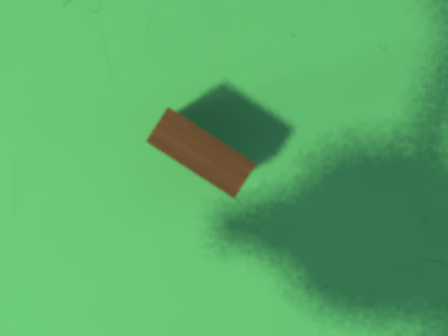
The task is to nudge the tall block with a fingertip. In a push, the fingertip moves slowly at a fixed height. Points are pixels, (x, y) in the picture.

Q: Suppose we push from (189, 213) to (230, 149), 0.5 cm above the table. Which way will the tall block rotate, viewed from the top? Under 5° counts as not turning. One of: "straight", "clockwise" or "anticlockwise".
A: anticlockwise

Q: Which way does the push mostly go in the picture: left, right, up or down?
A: up
